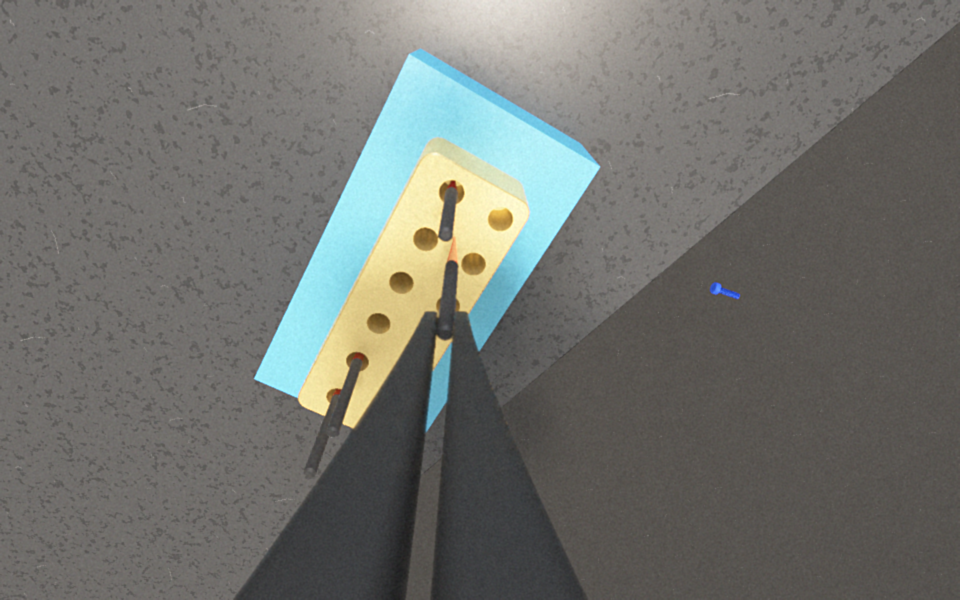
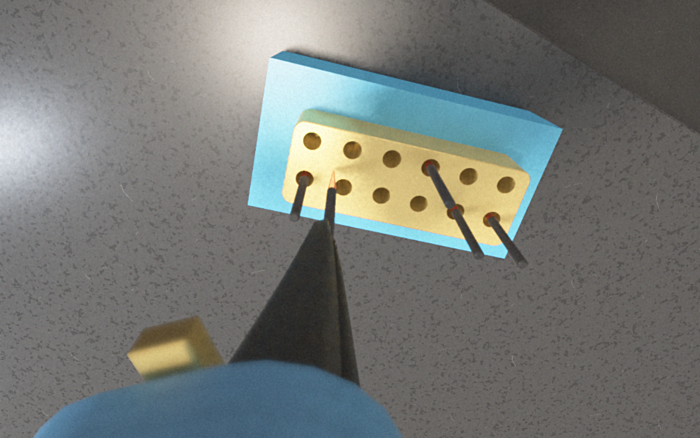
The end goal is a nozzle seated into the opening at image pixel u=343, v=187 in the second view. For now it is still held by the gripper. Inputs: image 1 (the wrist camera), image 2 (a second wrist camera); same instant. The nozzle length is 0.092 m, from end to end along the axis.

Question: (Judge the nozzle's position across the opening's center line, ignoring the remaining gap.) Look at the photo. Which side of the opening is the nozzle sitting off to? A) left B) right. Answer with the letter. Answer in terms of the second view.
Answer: A

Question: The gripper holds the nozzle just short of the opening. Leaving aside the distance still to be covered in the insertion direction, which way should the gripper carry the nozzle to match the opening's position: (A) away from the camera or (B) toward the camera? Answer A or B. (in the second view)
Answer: A

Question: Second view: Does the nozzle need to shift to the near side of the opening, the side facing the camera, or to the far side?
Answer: far

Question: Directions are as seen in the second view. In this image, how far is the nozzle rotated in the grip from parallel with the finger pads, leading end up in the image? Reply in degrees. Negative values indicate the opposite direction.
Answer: 0

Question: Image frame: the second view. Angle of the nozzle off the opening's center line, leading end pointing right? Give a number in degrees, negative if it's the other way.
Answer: 0

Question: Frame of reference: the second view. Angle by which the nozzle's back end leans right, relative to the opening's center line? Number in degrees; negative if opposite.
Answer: 0
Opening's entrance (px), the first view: (425, 239)
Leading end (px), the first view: (454, 237)
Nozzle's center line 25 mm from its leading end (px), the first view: (452, 257)
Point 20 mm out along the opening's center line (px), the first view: (422, 254)
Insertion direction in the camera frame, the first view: [0.00, -0.42, 0.91]
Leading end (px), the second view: (333, 170)
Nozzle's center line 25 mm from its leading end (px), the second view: (332, 185)
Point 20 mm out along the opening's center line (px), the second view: (342, 199)
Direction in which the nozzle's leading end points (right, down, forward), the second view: [0.00, -0.42, 0.91]
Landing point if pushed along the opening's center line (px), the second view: (333, 168)
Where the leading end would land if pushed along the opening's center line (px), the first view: (455, 234)

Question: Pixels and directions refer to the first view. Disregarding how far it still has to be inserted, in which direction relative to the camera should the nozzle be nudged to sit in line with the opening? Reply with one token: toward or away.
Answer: away

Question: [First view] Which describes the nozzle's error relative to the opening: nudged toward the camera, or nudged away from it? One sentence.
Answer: It's nudged toward the camera.

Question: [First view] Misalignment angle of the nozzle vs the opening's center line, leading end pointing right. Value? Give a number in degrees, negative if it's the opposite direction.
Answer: 0
